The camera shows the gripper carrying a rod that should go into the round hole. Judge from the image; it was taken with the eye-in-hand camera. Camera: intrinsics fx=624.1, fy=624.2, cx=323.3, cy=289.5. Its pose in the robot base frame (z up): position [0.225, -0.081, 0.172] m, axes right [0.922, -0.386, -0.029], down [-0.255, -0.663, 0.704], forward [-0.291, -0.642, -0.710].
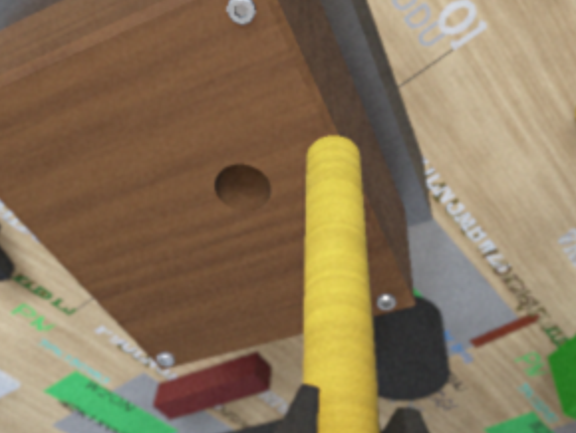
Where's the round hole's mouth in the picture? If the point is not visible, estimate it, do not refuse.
[242, 188]

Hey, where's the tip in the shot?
[333, 156]

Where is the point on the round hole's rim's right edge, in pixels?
[271, 192]

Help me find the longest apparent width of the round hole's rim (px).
58 px

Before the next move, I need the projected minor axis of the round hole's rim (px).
46 px

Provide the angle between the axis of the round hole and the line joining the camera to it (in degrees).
37 degrees

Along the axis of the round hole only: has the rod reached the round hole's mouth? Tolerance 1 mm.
no

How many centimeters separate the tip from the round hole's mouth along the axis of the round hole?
0.3 cm

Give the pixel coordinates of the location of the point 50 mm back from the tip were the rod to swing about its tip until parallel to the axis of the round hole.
[326, 373]

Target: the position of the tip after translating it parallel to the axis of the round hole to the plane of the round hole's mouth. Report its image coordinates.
[333, 146]

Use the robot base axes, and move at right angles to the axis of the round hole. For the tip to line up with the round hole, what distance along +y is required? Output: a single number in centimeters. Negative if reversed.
-0.2

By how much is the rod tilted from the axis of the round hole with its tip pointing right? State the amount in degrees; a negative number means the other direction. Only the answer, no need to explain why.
-3

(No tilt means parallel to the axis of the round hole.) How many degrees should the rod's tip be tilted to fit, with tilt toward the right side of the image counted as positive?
3°

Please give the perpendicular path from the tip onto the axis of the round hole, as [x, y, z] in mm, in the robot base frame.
[-20.4, -2.2, 0.0]

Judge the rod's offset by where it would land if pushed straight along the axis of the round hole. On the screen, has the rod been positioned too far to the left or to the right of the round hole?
It has been positioned too far to the right.

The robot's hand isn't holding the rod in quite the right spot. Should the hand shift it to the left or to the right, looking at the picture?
It should shift it to the left.

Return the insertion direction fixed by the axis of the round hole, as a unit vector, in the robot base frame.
[0.00, 0.00, -1.00]

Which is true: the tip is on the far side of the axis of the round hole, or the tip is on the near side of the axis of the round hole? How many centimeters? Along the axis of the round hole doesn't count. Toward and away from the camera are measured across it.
near side, 1.2 cm

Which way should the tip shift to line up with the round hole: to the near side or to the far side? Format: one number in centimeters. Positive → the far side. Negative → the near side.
+1.2

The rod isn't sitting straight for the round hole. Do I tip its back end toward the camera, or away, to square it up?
Toward

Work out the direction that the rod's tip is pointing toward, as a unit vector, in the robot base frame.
[0.00, 0.09, -1.00]
